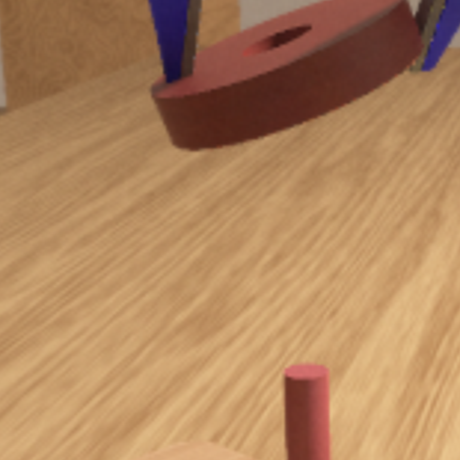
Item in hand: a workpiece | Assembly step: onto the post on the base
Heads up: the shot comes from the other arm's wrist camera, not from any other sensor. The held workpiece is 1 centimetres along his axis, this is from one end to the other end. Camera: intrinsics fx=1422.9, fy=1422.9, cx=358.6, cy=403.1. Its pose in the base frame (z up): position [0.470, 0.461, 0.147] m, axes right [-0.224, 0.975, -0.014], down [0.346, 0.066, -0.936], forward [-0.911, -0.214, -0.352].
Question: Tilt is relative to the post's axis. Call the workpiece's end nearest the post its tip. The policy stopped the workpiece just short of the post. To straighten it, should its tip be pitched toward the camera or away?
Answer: Its tip should be pitched toward the camera.
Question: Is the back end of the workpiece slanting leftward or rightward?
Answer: It slants leftward.
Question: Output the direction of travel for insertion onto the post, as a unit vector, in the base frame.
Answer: [0.00, 0.00, -1.00]
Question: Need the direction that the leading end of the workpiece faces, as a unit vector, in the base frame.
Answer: [-0.16, 0.30, -0.94]
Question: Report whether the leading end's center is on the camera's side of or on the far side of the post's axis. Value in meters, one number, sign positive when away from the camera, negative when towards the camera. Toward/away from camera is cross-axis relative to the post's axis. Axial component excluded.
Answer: 0.000
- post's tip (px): (305, 371)
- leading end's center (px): (296, 93)
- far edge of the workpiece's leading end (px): (293, 66)
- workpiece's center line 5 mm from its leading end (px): (286, 66)
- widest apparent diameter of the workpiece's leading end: 269 px
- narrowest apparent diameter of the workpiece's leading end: 57 px
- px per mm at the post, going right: 5.2
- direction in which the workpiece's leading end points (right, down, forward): [0.34, 0.85, 0.41]
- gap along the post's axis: 0.053 m
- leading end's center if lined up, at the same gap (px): (297, 93)
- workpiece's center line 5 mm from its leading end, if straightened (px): (296, 64)
